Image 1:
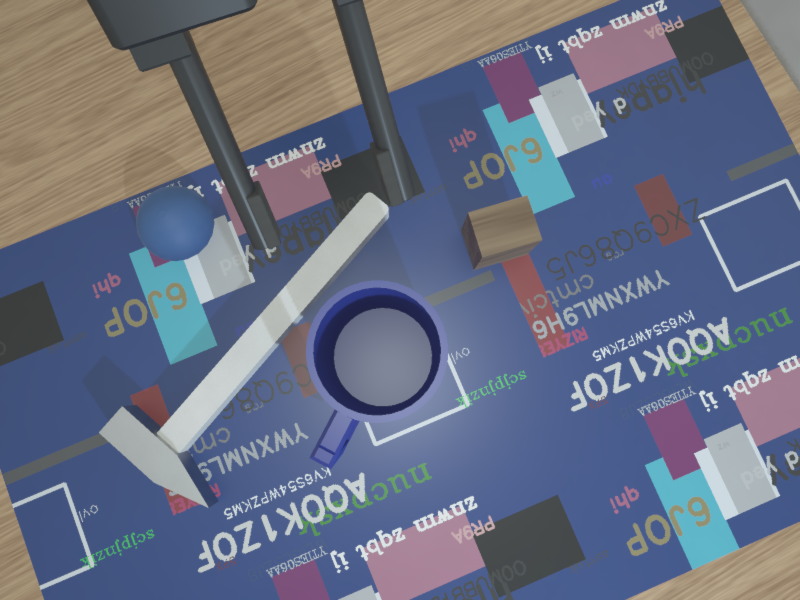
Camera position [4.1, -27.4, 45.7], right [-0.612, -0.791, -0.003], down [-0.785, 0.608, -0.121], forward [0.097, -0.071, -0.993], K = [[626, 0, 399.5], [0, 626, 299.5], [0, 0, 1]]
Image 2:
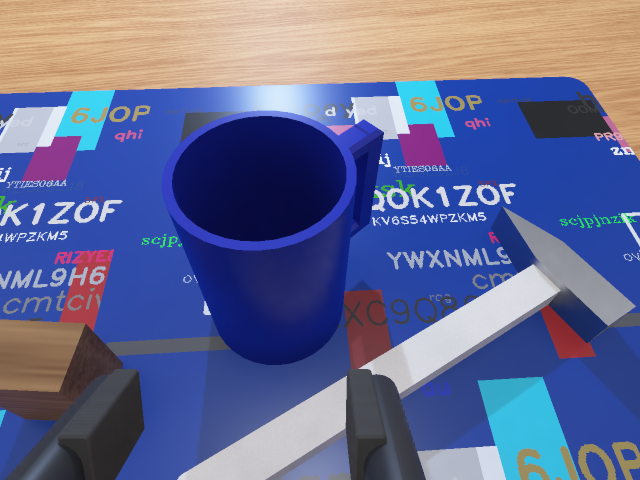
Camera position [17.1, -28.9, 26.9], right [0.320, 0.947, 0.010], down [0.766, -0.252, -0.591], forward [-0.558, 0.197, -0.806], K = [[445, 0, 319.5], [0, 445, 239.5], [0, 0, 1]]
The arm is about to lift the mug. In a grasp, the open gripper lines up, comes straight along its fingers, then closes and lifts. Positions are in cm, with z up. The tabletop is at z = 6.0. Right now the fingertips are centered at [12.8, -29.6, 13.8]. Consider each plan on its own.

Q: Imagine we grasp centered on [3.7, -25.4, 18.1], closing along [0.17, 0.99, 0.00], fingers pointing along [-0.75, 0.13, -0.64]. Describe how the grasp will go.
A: The fingers miss it, and close on air.

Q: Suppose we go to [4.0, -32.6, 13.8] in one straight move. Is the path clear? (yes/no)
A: no

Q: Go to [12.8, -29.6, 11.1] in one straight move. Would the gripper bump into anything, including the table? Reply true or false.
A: false

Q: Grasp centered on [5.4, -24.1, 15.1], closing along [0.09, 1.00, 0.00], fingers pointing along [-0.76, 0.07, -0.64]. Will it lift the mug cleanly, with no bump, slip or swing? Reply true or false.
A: true

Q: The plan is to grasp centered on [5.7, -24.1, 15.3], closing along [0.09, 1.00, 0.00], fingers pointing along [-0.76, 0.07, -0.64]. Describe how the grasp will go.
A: It's held firmly, and lifts cleanly.

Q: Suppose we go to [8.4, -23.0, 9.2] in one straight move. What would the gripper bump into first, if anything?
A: The mug

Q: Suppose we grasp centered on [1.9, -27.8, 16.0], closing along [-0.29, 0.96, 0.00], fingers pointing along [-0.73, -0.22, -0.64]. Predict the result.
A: It slips out of the fingers as they lift.

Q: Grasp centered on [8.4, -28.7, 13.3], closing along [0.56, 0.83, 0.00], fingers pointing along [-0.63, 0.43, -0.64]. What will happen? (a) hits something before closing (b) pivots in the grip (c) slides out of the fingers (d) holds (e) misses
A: c

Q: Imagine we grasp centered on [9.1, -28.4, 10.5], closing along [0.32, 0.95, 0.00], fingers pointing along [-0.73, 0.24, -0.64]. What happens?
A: It slips out as the fingers close.

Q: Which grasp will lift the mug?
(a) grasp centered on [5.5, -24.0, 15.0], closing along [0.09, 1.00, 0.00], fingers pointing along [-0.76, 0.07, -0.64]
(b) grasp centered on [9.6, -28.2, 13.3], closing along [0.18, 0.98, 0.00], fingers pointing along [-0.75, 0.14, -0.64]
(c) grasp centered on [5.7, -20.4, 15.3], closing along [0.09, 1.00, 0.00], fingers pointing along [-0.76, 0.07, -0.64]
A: (a)

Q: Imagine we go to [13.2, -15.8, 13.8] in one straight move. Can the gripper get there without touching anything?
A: Yes.

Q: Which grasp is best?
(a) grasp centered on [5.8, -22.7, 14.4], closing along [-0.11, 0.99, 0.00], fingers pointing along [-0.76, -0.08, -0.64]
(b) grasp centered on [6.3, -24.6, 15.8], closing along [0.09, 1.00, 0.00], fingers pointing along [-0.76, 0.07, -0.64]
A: (b)

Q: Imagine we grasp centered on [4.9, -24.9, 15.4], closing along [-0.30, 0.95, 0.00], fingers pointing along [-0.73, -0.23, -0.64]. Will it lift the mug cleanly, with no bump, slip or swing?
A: Yes
